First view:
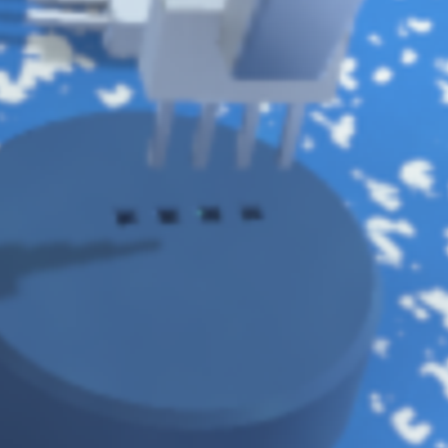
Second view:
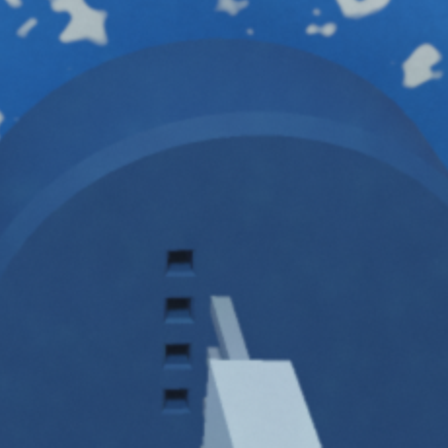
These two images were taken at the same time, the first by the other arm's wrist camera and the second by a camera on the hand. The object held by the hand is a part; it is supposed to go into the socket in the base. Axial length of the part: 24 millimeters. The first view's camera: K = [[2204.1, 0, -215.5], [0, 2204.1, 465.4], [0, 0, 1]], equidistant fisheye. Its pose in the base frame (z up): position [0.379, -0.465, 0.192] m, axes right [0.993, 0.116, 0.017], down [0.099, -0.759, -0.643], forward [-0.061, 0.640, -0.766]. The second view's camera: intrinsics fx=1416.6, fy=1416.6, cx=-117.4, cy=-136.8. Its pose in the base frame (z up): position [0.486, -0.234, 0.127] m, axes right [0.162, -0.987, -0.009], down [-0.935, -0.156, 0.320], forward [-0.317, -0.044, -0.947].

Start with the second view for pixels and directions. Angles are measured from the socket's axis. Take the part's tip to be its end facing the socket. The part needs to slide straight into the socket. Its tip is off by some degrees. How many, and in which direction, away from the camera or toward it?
1.6 degrees, away from the camera.
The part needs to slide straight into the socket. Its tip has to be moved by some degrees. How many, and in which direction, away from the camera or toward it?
1.6 degrees, toward the camera.
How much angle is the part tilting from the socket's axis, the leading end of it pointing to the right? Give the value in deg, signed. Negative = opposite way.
1.7
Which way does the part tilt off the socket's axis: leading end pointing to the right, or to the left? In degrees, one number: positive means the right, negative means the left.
1.7
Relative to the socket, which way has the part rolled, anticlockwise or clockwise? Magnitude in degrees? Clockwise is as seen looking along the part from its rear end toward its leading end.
1.9 degrees clockwise
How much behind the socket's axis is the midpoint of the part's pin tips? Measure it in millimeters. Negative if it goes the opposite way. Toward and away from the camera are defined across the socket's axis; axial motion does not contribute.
-1.6
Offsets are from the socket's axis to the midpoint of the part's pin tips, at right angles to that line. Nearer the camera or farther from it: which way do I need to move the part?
Farther from it.
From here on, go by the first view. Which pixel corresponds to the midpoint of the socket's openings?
(188, 214)
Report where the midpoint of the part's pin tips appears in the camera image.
(219, 163)
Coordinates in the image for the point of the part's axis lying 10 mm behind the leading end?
(234, 95)
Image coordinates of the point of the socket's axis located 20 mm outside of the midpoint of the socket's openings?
(214, 84)
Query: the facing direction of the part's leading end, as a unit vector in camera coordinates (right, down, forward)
[-0.03, 0.67, 0.74]
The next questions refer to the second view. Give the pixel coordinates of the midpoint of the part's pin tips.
(214, 380)
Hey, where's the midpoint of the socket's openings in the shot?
(178, 333)
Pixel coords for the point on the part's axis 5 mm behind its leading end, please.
(224, 419)
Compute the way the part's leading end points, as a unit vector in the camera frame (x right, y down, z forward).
[0.04, -0.30, 0.95]
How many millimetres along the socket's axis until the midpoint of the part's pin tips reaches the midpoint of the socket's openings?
9.1 mm
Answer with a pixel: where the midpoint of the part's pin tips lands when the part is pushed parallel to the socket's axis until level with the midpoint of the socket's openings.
(193, 314)
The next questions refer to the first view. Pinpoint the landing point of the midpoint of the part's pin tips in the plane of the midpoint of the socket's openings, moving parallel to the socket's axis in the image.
(207, 221)
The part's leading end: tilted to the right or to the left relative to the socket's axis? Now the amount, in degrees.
0.3 degrees left
